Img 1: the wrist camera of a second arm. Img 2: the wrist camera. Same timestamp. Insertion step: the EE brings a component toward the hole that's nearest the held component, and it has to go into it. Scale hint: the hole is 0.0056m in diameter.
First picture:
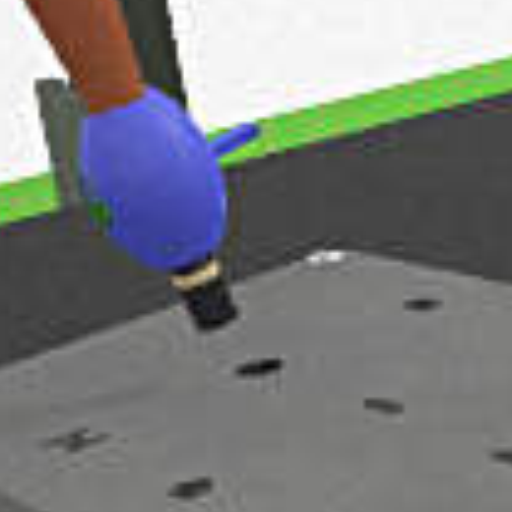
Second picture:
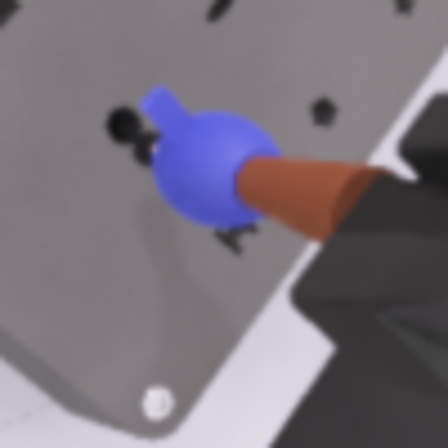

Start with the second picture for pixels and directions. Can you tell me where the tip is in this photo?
(147, 148)
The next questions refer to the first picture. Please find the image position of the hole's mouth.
(259, 368)
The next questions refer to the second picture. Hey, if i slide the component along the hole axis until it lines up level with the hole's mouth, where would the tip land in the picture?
(129, 150)
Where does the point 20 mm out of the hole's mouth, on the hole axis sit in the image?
(185, 115)
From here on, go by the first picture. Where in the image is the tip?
(218, 322)
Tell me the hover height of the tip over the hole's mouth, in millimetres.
6 mm
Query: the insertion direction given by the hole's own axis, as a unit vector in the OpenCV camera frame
[0.13, 0.96, 0.23]
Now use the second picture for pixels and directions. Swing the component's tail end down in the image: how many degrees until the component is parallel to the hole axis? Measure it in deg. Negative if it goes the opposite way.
-12
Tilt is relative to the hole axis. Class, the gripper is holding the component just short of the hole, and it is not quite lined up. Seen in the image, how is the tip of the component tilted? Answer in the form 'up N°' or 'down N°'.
up 12°
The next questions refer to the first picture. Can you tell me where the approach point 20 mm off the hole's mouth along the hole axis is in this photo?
(228, 202)
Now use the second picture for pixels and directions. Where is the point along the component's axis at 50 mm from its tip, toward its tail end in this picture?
(373, 216)
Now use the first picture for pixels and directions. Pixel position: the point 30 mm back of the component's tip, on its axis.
(110, 84)
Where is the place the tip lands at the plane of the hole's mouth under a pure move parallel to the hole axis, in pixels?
(228, 373)
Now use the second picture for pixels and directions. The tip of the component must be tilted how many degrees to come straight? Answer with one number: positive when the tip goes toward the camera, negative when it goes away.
-4°
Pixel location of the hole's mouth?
(124, 125)
